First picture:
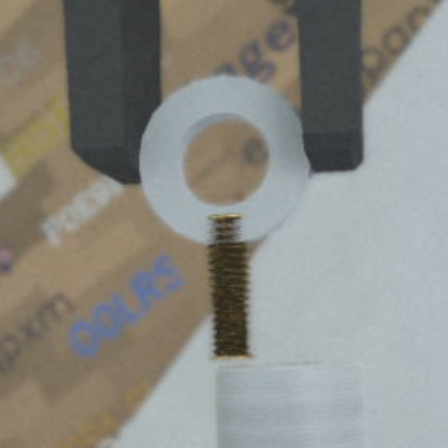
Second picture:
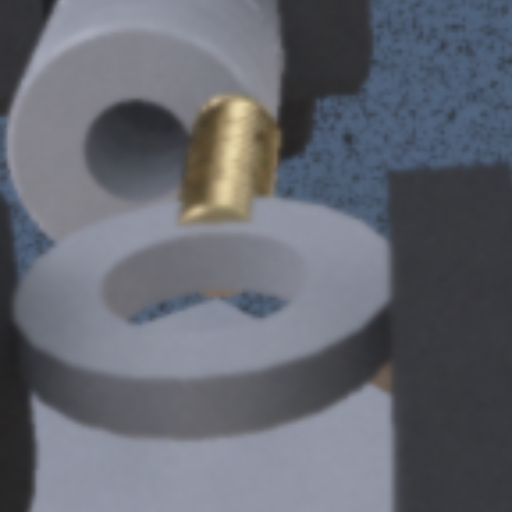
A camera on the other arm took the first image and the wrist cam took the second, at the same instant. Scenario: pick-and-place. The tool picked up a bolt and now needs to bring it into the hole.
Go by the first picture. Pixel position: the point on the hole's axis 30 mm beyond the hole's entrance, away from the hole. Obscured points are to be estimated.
(277, 76)
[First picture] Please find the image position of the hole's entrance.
(288, 364)
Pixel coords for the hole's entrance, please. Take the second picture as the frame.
(138, 151)
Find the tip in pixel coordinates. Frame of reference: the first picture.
(231, 359)
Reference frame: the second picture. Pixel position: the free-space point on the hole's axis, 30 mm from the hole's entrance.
(59, 442)
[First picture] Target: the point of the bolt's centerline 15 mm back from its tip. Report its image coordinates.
(227, 212)
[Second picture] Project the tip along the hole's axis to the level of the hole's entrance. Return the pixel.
(236, 128)
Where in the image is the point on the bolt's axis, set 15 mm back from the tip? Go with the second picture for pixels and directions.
(216, 256)
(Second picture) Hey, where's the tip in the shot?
(235, 133)
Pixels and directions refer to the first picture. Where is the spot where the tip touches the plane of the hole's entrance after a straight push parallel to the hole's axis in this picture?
(232, 366)
